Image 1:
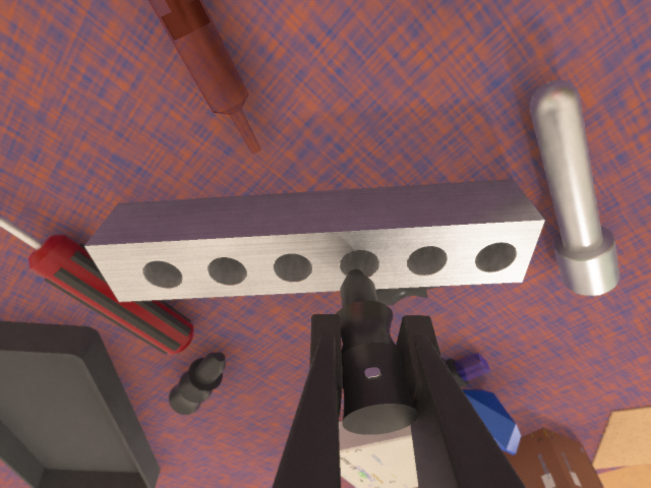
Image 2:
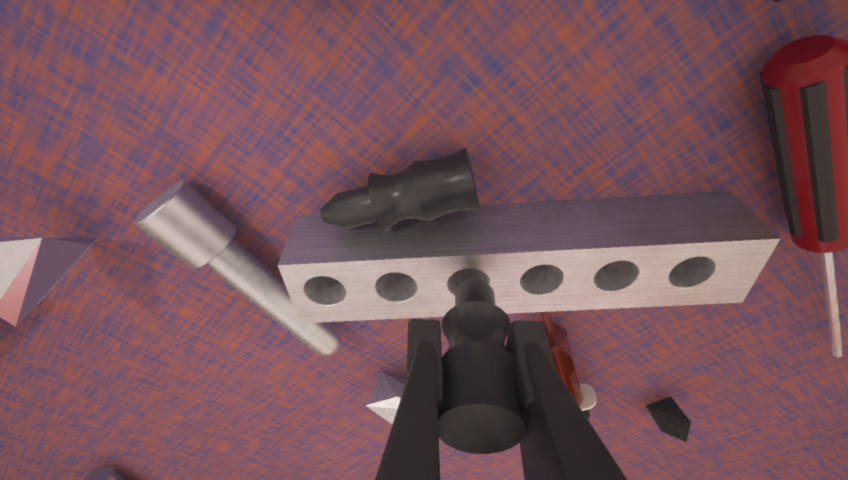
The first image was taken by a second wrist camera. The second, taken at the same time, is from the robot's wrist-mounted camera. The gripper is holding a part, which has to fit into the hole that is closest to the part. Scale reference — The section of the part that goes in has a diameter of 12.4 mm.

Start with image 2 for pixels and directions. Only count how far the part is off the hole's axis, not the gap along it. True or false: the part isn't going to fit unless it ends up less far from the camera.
False
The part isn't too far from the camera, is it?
No, it isn't.
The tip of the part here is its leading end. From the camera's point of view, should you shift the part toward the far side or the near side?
The far side
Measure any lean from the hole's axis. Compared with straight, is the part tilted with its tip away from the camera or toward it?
It's tilted with its tip away from the camera.
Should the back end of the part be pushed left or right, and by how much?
Right, 3.4°
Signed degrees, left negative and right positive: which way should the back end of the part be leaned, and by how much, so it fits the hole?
+3.4°
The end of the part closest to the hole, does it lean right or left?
It leans right.
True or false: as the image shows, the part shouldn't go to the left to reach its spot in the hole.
False
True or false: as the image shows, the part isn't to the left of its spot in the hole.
True
